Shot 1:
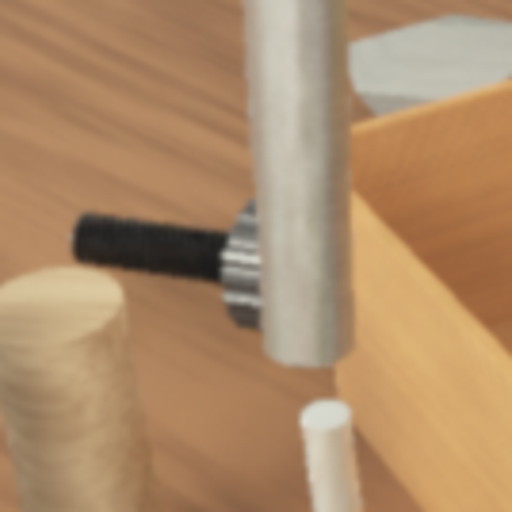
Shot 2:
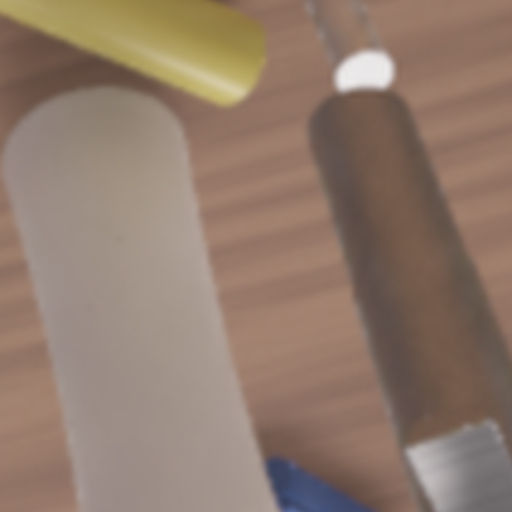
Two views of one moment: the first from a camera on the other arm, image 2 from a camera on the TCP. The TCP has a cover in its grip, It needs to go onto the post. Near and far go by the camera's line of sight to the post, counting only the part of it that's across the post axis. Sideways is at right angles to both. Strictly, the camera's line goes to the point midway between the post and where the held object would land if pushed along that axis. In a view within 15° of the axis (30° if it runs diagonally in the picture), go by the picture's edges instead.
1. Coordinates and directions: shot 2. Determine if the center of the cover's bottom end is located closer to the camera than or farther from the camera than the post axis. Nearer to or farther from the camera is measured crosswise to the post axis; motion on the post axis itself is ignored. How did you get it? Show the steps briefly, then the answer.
Shot 2: leading end at (359, 126), post at (364, 74)
Shot 1: leading end at (310, 347), post at (325, 415)
Let g be the gap along the axis, d the offset away from shot 2's camera, and s the offset to the right in shot 2
s ≈ -2.5 mm
In shot 2 it looks 4.6 mm out along the axis: 0.7 g + 0.71 d + 0.01 s = 4.6
In shot 1 it looks 8.1 mm out along the axis: 0.81 g - 0.42 d - 0.41 s = 8.1
Solving: g = 8.0 mm, d = -1.4 mm
So: Closer
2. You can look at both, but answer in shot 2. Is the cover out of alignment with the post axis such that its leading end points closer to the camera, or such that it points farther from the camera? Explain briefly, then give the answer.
If it were straight, the cover would be seen about 46° from end-on
It's seen about 38° from end-on
Its back end leans 46 - 38 = 8° closer to the camera, so its leading end points farther from the camera
So: Farther
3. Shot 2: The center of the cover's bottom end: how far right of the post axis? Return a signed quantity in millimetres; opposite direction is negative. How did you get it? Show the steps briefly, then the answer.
Leading end at (359, 126), post at (364, 74)
Gap along the axis ≈ 8.0 mm
Pushed straight on, it lands at (337, 74)
Its miss has a component of 24.6 px left
Scale that way ≈ 9.78 px/mm
Offset = 24.6 / 9.78 = 2.5 mm
So: -2.5
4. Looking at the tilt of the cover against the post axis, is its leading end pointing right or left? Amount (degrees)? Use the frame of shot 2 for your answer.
Right, 2°
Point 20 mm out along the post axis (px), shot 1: (307, 272)
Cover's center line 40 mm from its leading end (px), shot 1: (296, 19)
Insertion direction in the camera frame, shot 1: [0.03, 0.84, 0.54]
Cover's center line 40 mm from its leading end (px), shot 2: (462, 418)
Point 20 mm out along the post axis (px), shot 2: (424, 213)
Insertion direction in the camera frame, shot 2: [-0.09, -0.58, 0.81]
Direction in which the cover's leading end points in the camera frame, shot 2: [0.00, -0.48, 0.88]
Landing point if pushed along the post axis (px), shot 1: (317, 402)
